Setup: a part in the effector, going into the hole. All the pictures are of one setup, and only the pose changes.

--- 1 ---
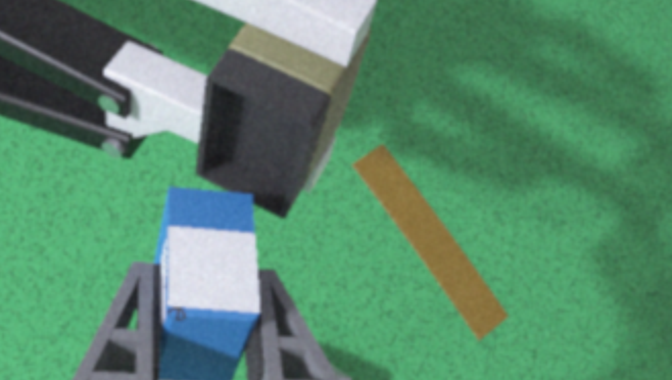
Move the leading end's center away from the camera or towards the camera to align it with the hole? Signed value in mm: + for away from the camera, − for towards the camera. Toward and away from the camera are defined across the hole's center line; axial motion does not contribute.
-12.6
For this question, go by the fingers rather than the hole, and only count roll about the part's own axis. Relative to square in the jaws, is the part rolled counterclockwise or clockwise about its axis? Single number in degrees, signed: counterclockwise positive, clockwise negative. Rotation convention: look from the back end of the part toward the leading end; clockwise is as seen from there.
-3
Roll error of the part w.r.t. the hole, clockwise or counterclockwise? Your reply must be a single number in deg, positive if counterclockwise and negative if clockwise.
-3
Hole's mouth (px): [248, 152]
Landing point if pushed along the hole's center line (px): [227, 187]

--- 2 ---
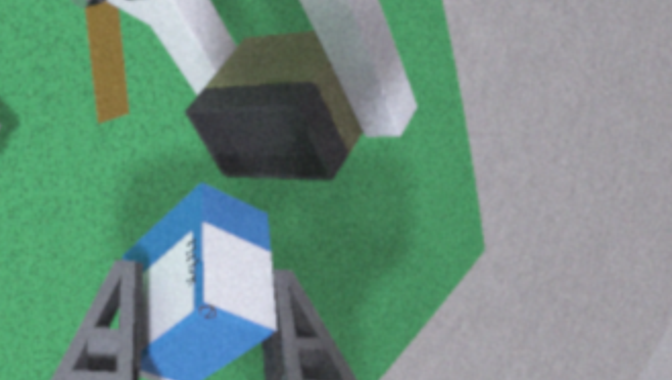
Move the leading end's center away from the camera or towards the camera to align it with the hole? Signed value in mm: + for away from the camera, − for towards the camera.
4.4
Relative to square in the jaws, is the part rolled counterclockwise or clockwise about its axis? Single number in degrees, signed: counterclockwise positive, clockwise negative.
-30
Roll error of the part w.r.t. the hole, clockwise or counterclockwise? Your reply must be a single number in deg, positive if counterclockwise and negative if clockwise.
23
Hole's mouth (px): [257, 143]
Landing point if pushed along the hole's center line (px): [265, 131]

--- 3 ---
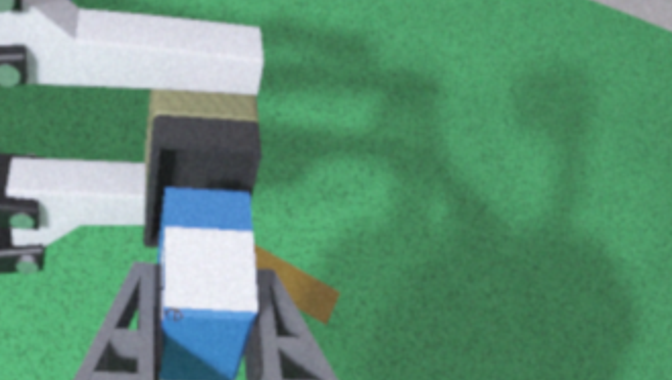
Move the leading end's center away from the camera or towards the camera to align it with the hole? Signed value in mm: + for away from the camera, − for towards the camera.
0.0
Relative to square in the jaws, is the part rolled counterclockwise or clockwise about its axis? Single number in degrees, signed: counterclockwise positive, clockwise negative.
0
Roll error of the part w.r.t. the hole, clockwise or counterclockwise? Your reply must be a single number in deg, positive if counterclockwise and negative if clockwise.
0
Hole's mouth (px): [199, 201]
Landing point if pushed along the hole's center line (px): [199, 201]

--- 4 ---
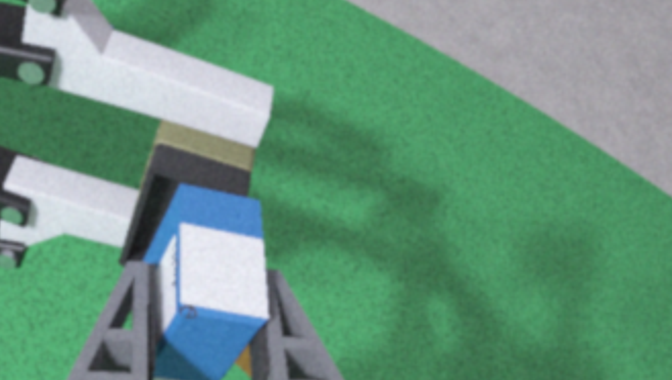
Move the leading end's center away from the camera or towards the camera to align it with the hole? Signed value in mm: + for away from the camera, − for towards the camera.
9.3
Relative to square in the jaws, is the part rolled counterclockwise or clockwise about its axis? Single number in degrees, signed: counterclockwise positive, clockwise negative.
-13
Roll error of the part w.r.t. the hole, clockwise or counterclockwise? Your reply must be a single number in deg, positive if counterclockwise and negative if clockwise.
-3
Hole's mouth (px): [179, 233]
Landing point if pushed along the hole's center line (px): [203, 200]

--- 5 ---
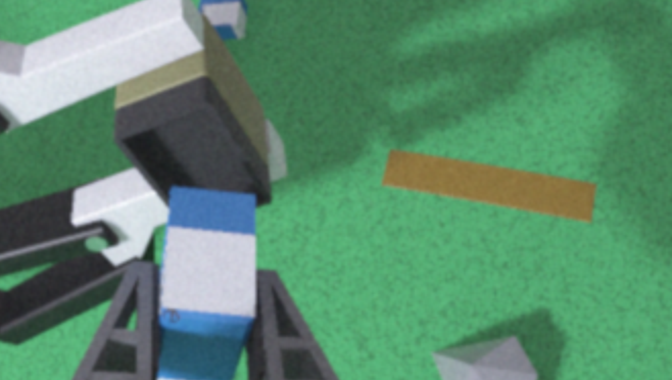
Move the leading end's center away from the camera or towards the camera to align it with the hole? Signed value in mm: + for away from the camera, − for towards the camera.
-3.7
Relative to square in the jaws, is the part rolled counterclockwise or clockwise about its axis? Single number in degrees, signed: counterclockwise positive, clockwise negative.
0
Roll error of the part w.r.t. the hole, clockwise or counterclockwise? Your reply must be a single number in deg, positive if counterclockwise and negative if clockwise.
-32
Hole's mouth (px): [196, 171]
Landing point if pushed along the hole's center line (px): [204, 185]

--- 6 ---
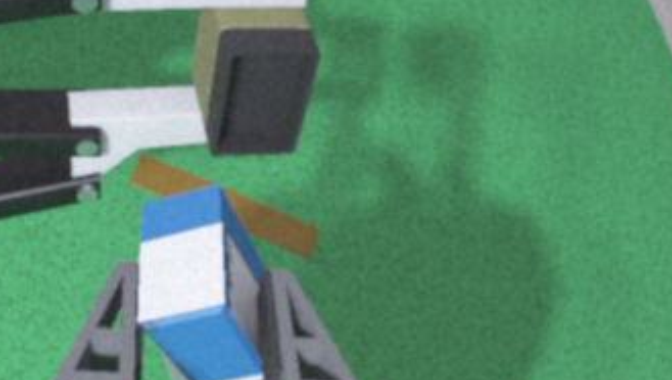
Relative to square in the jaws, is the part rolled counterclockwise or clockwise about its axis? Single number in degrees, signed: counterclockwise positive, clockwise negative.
28
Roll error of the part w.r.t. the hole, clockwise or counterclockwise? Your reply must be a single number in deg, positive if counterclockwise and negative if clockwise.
28
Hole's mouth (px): [263, 106]
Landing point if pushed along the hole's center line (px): [181, 114]

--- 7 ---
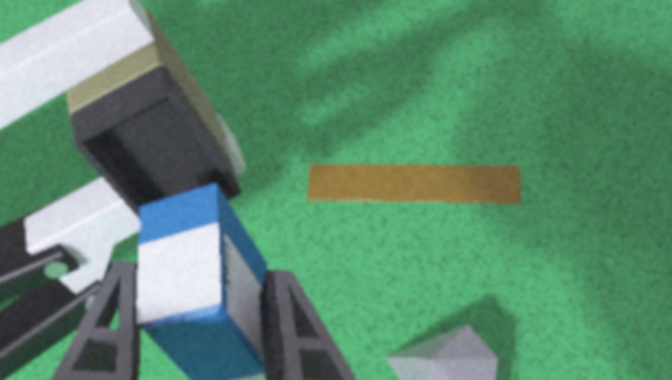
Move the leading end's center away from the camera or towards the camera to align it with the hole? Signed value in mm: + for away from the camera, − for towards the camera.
-10.5
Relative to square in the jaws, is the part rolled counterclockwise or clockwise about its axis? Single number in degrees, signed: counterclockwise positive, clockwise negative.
30
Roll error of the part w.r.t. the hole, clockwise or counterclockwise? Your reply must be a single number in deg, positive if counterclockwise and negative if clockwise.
-2
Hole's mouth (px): [161, 168]
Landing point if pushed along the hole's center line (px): [199, 204]

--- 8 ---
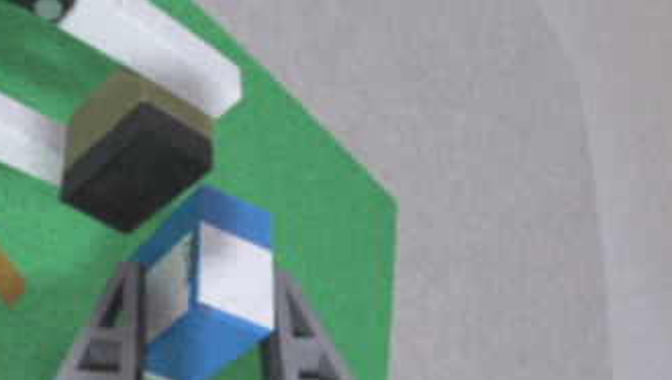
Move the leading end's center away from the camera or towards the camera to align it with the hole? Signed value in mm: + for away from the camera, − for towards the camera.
11.2
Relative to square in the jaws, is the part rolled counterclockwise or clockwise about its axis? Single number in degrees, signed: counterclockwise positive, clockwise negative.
-27
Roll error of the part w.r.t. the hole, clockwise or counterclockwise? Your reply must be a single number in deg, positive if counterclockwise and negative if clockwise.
8
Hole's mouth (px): [134, 184]
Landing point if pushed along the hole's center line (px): [195, 143]
